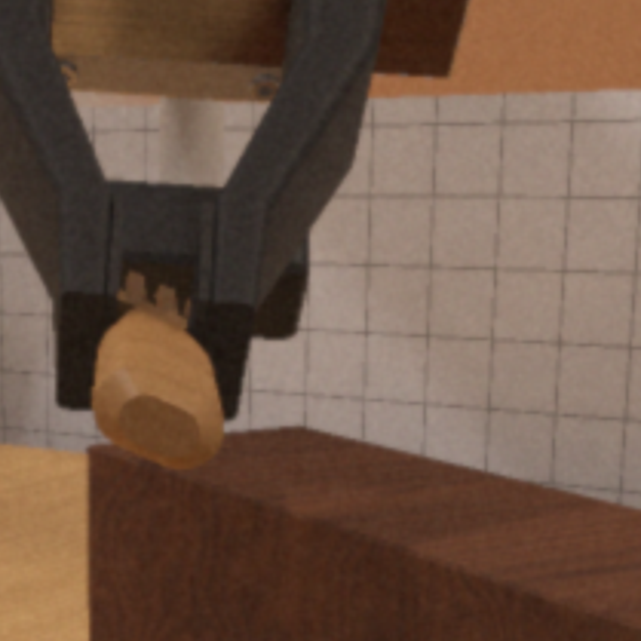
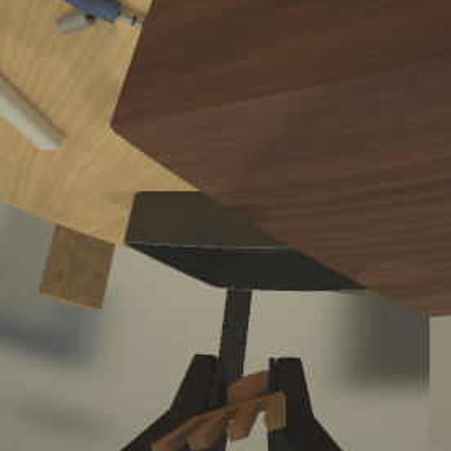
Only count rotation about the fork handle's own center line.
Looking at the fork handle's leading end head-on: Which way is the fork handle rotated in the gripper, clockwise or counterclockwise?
Clockwise
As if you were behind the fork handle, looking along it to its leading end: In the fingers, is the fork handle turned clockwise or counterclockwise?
Counterclockwise
